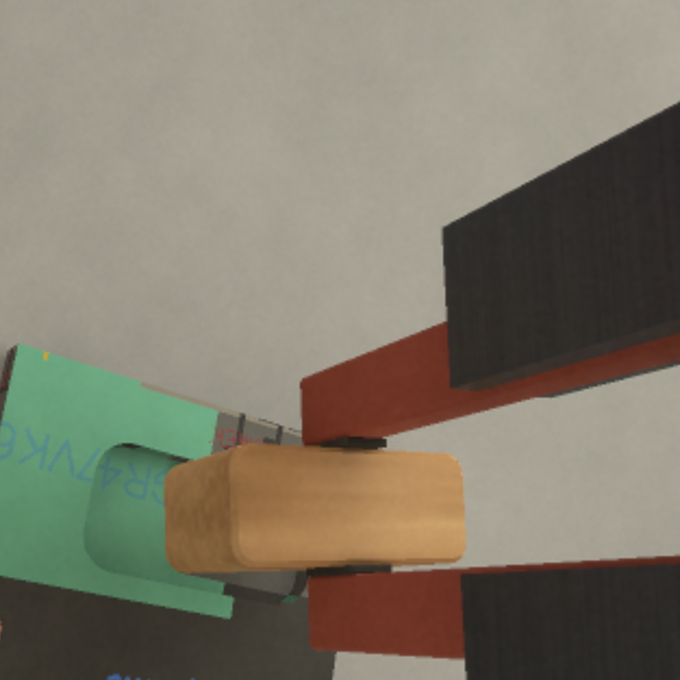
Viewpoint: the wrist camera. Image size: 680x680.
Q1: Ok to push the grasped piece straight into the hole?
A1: No. Roll the grasped piece 11.9° clockwise, as seen from its rear end. Then slide it straight in.
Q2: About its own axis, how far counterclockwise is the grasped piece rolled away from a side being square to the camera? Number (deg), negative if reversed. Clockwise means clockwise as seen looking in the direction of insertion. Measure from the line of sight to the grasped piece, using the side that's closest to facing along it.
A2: -8.4
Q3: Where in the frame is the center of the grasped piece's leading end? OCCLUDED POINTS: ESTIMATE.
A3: (277,519)
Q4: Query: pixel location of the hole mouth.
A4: (208,527)
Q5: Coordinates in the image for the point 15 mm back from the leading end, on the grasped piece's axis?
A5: (316,513)
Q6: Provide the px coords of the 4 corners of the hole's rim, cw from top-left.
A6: (102,434), (320,495), (303,611), (76,565)
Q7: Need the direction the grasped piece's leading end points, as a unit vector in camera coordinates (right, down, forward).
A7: [-0.51, 0.11, 0.86]
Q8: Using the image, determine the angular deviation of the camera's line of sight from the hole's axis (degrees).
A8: 27.5
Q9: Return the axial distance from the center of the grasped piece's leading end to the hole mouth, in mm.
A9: 29.6
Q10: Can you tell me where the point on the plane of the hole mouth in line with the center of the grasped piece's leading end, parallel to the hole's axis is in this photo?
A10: (209,526)
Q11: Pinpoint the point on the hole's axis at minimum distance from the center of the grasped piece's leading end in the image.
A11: (275,520)
